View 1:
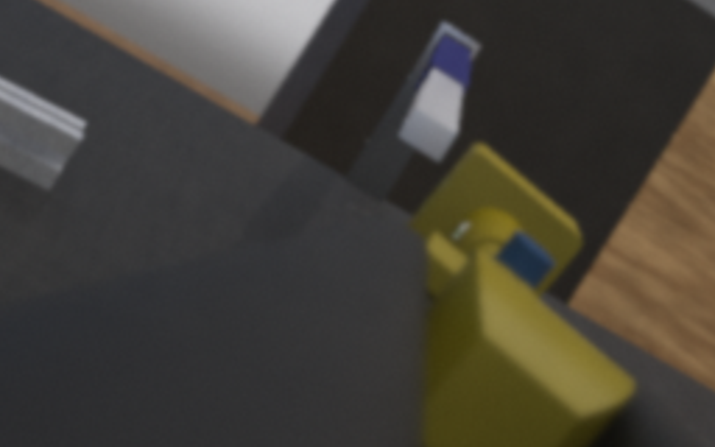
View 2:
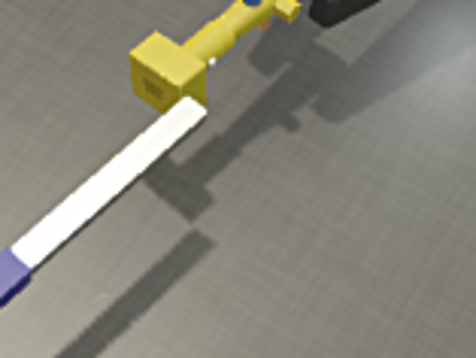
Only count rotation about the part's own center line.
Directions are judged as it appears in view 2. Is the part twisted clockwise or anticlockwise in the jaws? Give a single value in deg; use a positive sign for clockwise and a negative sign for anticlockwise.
-7.8
